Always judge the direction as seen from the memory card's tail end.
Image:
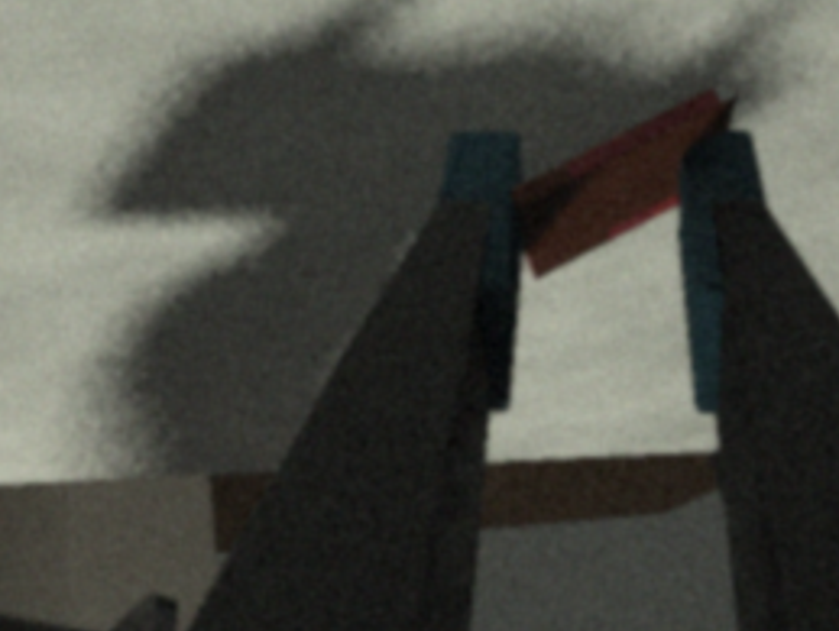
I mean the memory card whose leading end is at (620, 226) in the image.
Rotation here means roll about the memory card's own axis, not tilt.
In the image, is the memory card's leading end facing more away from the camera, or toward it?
Away
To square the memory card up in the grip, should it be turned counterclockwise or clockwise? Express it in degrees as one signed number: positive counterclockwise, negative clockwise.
-28
